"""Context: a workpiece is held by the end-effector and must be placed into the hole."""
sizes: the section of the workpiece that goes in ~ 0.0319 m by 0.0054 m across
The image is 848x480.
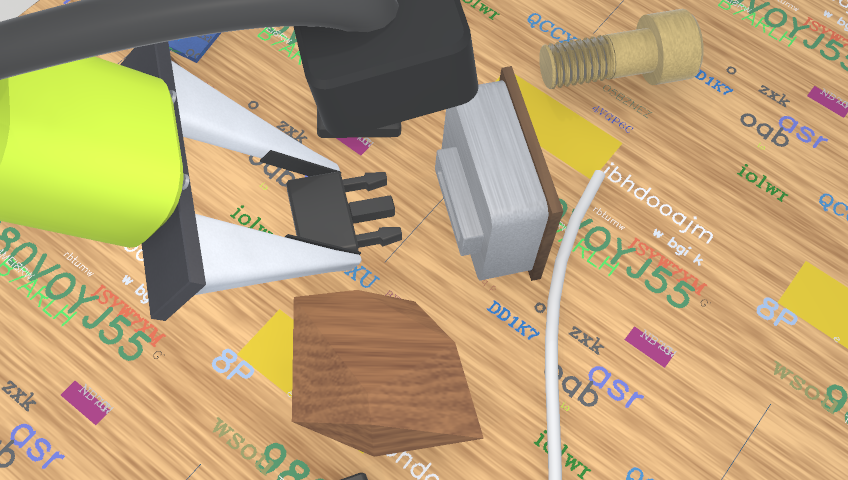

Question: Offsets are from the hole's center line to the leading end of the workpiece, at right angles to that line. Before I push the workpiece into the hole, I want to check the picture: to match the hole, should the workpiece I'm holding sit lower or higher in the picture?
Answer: lower

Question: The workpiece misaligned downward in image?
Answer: No

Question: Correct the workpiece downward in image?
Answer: Yes
